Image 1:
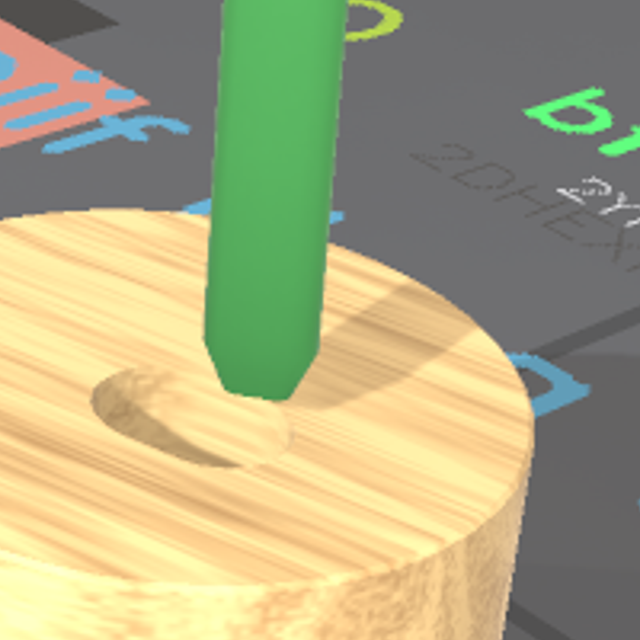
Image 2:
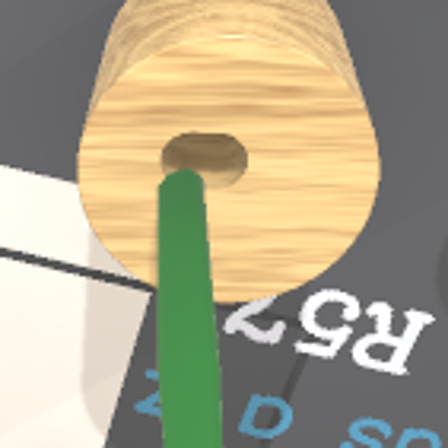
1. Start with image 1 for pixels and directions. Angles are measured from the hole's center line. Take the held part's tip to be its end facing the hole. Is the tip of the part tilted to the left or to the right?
The tip is tilted to the right.
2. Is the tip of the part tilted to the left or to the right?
The tip is tilted to the right.
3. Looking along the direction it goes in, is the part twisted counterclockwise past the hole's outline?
Yes.
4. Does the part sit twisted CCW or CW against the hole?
It sits twisted 19° CCW.
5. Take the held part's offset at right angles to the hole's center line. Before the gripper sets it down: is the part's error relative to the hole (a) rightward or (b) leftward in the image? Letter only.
a
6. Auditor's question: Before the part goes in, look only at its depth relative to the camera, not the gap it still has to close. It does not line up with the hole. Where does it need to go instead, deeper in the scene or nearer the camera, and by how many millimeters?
Deeper in the scene, 1 mm
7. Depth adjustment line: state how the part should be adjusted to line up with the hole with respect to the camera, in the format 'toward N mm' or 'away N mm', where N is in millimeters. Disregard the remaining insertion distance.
away 1 mm
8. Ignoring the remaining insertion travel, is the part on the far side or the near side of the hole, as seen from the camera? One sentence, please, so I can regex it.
It is on the near side.
